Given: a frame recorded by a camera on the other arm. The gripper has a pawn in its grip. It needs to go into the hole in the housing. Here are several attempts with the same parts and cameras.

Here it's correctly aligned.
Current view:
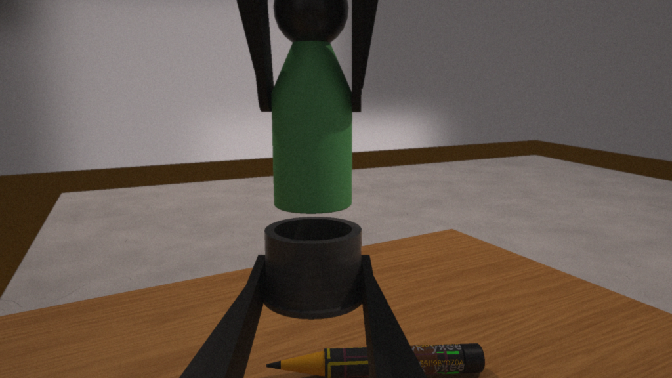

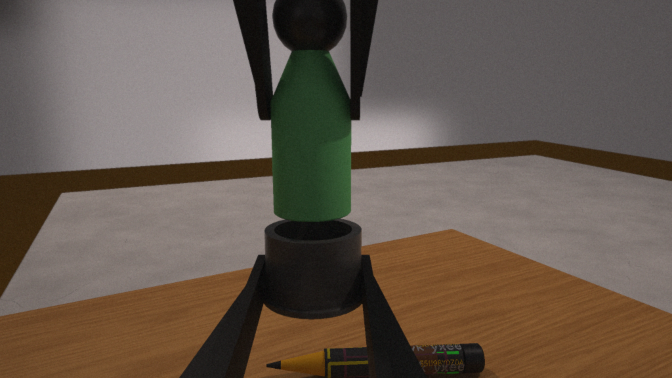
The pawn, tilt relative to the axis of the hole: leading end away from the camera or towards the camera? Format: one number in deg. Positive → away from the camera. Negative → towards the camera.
0
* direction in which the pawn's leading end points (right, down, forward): [0.00, 0.98, 0.20]
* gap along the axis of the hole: 6.2 mm

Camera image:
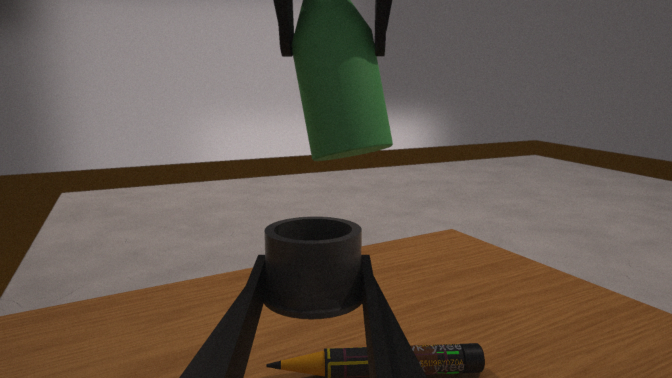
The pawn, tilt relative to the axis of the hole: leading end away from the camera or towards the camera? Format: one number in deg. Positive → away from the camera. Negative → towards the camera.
-12
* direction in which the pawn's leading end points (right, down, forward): [0.18, 0.98, -0.01]
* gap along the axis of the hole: 28.0 mm

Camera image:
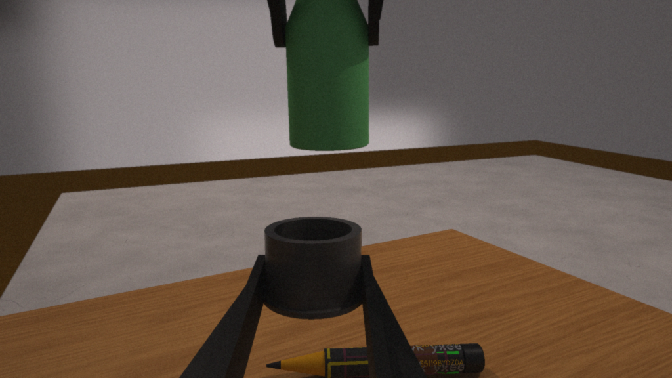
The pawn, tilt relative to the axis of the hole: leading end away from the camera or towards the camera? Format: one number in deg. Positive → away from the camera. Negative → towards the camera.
2
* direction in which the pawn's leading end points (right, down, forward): [0.02, 0.97, 0.24]
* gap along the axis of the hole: 30.2 mm

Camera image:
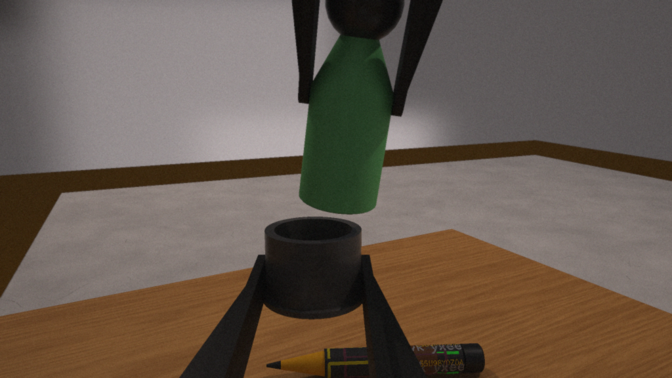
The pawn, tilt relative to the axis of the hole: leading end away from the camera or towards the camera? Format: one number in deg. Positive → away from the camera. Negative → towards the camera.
7
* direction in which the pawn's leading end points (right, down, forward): [-0.13, 0.94, 0.32]
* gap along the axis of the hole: 10.8 mm
